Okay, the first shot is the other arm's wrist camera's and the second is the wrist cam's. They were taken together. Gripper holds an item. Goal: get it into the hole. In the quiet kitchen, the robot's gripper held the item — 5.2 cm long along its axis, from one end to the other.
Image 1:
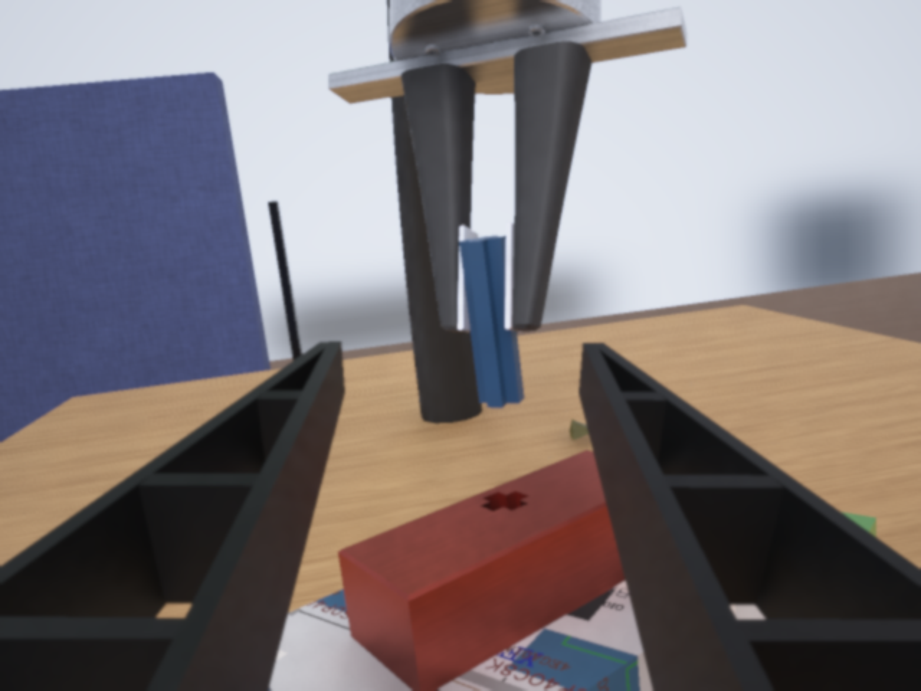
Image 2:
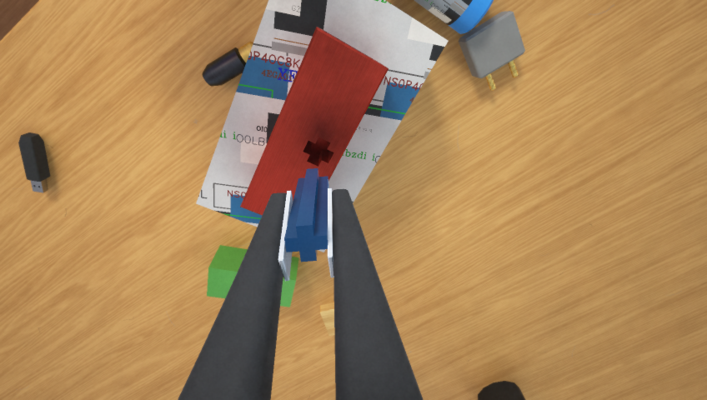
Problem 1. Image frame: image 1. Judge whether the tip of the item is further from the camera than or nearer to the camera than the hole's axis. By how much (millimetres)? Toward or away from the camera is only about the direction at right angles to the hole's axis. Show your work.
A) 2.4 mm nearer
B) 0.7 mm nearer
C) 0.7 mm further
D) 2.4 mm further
Image 1: tip at (502, 400), hole at (504, 500)
Image 2: tip at (313, 182), hole at (318, 152)
Let g be the gap along the axis, d the offset away from image 1's camera, and s the offset to the right in image 1
s ≈ 2.5 mm
In image 1 it looks 31.2 mm out along the axis: 0.92 g + 0.4 d = 31.2
In image 2 it looks 14.0 mm out along the axis: 0.33 g + 0.8 d + 0.5 s = 14.0
Solving: g = 32.9 mm, d = 2.4 mm
Answer: D

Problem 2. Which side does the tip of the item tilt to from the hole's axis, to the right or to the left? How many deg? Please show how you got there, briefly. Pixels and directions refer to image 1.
Tip at (502, 400)
50 mm back along its center line: (483, 244)
If it were straight, that would be at (485, 244)
The difference has a component of 2.6 px to the left
At about 3.27 px/mm, that's 2.6 / 3.27 = 0.8 mm
Its back end leans asin(0.8 / 50) = 1° that way, so its tip points to the right
Answer: right, 1°

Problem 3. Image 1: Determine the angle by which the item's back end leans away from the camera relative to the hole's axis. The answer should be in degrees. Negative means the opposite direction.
-2

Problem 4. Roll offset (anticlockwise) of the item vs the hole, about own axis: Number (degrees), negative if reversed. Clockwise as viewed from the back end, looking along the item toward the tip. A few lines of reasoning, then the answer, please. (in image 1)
Across its tip, its midline runs from (482, 400) to (522, 400)
Matched to the hole, that would run from (488, 397) to (515, 404)
So it's rolled about 31° anticlockwise
Answer: +31
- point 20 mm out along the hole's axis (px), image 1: (498, 442)
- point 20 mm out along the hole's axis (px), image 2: (317, 165)
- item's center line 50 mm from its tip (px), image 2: (306, 240)
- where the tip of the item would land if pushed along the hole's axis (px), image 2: (316, 157)
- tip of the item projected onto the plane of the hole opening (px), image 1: (512, 497)
